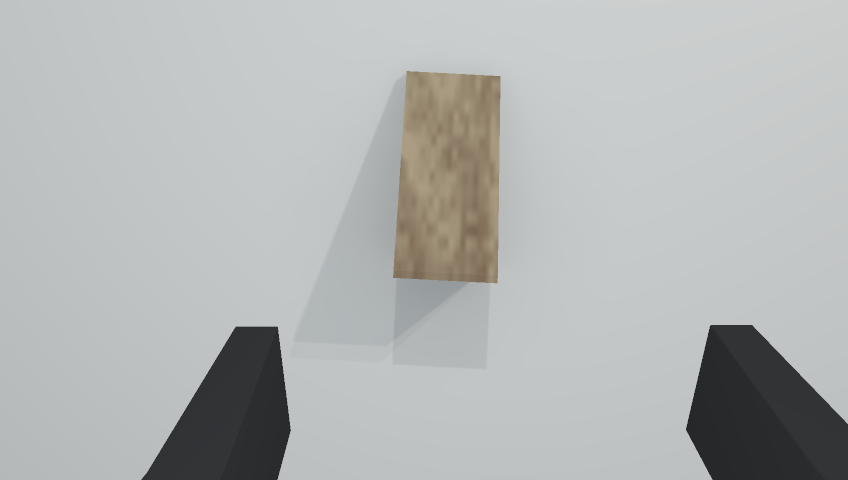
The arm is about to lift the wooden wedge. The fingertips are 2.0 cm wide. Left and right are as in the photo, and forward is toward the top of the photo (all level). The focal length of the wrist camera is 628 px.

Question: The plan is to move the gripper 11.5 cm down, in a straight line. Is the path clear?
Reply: No.

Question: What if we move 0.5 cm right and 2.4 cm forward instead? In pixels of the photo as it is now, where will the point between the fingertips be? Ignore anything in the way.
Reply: (525, 226)

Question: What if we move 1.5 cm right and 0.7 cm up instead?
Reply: (599, 396)
